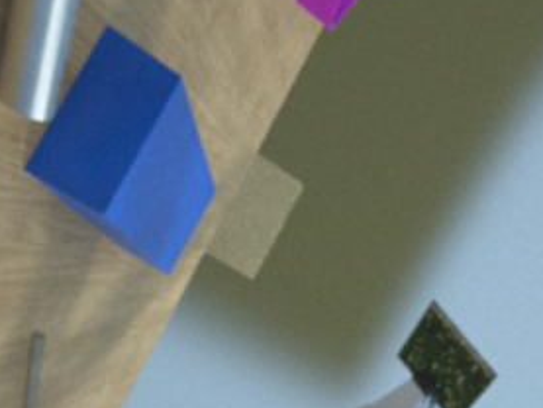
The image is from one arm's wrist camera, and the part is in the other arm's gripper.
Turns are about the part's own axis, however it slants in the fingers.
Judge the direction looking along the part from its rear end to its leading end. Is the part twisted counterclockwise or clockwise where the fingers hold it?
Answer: Clockwise
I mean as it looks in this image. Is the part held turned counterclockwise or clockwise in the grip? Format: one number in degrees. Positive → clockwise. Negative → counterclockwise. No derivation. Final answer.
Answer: -7
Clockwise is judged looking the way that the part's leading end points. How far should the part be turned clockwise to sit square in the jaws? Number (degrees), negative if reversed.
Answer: -7
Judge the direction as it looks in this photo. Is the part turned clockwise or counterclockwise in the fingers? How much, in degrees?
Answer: 7 degrees counterclockwise
